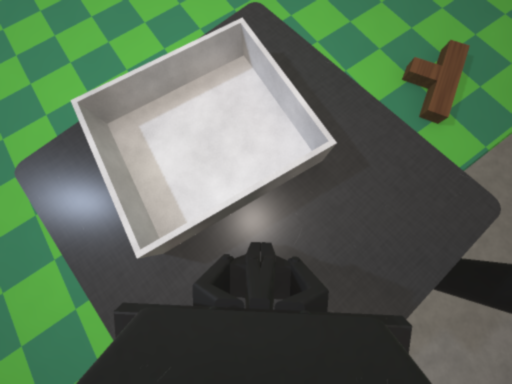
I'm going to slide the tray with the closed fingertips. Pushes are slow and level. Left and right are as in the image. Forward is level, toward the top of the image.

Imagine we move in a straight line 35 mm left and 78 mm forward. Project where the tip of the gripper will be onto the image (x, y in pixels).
(218, 158)

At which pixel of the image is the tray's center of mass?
(205, 136)

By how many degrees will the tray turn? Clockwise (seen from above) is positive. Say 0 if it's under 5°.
0
